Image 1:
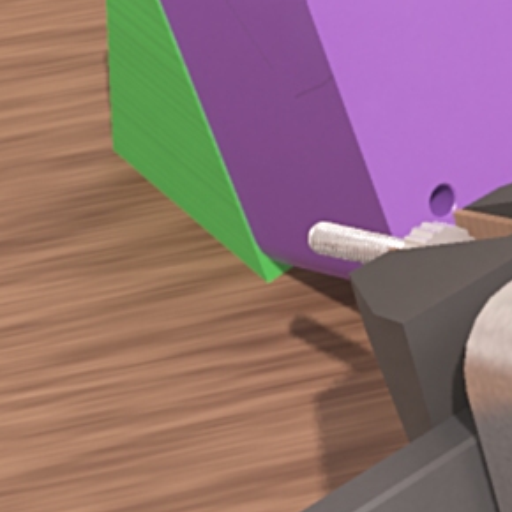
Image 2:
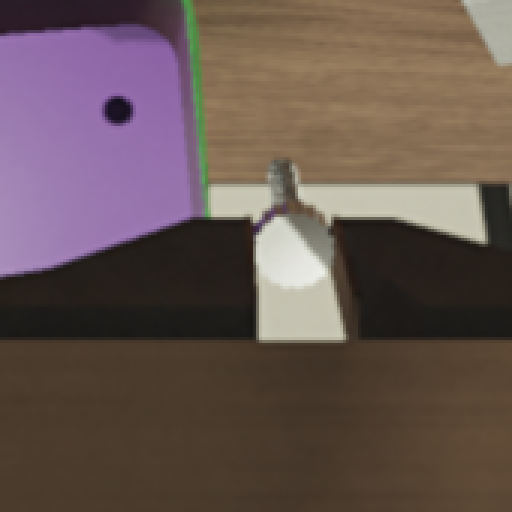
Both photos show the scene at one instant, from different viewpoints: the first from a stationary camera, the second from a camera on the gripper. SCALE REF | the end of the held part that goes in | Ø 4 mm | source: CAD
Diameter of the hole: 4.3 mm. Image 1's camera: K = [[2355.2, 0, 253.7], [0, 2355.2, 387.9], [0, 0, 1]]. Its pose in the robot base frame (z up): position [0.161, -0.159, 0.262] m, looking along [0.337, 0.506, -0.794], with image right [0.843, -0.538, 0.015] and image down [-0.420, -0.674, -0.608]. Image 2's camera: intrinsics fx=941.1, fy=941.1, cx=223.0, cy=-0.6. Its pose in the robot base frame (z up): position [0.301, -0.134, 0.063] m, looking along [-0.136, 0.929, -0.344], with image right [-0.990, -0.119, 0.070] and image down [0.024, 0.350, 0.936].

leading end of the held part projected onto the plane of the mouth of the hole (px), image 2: (279, 154)
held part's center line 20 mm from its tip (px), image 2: (291, 232)
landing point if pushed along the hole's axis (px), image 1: (292, 231)
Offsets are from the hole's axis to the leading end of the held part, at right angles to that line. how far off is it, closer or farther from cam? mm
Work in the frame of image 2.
farther, 4.9 mm
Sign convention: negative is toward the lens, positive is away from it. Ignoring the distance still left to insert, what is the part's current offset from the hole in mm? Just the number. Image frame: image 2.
4.9
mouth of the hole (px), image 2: (117, 110)
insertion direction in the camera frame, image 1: [-0.58, -0.19, 0.80]
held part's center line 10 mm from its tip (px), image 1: (370, 248)
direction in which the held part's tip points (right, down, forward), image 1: [-0.58, -0.19, 0.80]
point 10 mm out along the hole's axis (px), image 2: (109, 134)
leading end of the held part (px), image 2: (281, 169)
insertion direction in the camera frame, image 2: [0.00, -0.20, 0.98]
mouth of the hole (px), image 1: (443, 201)
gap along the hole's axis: 6.0 mm
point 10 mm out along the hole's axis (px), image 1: (492, 210)
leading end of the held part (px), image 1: (320, 237)
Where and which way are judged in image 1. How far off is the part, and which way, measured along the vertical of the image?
7.8 mm toward the bottom
